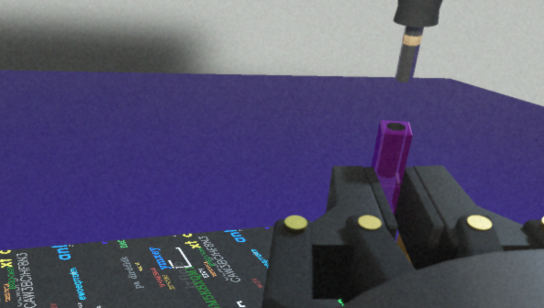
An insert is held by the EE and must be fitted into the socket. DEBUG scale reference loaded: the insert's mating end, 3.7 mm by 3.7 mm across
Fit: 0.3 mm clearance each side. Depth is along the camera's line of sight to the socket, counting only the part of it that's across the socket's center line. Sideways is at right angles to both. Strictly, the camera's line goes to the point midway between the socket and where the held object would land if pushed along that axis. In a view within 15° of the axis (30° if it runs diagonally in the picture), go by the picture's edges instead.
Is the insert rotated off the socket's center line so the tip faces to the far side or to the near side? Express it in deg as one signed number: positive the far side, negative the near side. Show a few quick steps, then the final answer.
Tip at (403, 79)
10 mm back along its center line: (412, 35)
If it were straight, that would be at (412, 35)
The difference has a component of 0.0 px to the far side
At about 1.44 px/mm, that's 0.0 / 1.44 = 0.0 mm
Its tail end leans asin(0.0 / 10) = 0° that way
Answer: 0
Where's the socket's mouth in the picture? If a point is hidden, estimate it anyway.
(396, 126)
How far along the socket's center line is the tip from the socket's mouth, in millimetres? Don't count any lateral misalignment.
11.4 mm
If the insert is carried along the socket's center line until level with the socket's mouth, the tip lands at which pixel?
(394, 124)
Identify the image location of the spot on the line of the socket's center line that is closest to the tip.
(405, 81)
